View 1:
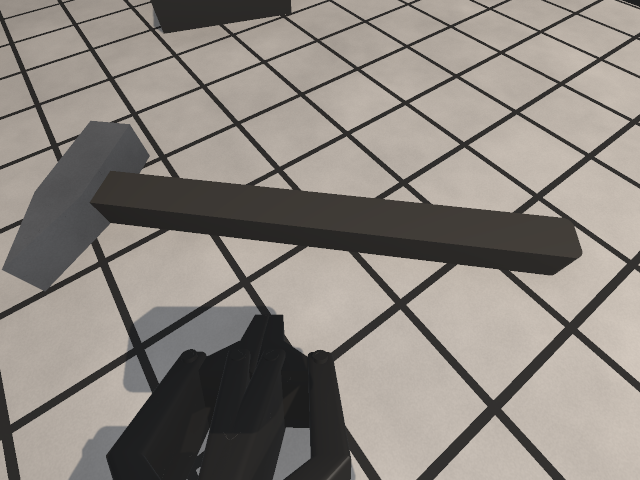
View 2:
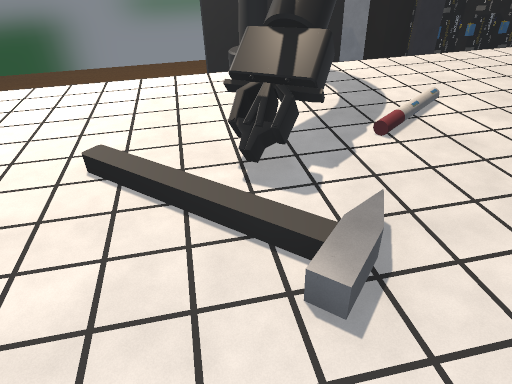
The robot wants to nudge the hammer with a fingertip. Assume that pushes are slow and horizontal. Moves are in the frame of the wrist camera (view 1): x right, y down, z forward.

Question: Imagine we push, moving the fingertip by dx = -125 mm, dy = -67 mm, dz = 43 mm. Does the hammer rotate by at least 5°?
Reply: Yes.

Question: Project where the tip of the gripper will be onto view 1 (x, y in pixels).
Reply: [49, 189]

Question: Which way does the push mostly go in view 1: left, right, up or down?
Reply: left

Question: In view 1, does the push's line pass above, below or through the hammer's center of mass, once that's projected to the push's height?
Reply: Below it

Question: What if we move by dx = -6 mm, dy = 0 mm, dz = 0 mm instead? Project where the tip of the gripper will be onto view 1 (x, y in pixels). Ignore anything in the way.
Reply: [255, 339]

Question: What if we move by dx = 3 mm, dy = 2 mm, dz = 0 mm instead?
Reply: [278, 345]

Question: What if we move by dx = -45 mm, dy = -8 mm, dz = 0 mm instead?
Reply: [157, 319]

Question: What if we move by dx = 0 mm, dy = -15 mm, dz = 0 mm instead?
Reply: [270, 302]

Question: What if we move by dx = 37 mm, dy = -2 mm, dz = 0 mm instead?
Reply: [364, 335]
